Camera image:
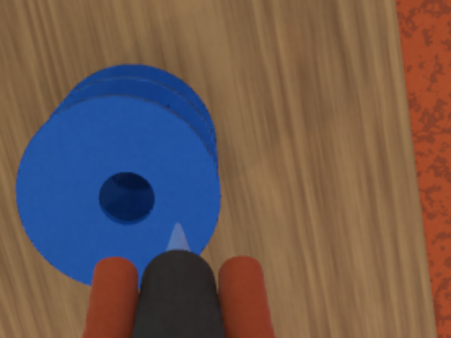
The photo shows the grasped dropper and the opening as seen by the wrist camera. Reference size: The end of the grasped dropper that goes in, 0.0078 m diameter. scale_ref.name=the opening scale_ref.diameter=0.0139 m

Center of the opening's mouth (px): (126, 198)
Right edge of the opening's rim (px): (154, 203)
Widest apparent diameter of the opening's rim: 56 px
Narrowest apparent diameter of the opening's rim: 53 px
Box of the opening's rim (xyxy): [98, 172, 154, 225]
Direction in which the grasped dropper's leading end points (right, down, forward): [0.00, -0.17, 0.99]
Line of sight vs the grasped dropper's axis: 13°
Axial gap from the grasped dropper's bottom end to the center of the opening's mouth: 11.1 mm
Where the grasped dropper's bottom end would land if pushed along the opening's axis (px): (179, 210)
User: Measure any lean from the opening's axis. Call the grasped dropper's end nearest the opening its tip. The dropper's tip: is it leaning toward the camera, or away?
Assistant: away
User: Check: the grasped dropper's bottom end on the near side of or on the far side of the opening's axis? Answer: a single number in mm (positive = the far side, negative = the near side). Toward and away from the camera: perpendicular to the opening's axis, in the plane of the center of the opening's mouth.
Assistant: +0.7
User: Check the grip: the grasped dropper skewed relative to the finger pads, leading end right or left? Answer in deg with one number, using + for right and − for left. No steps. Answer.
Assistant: 0
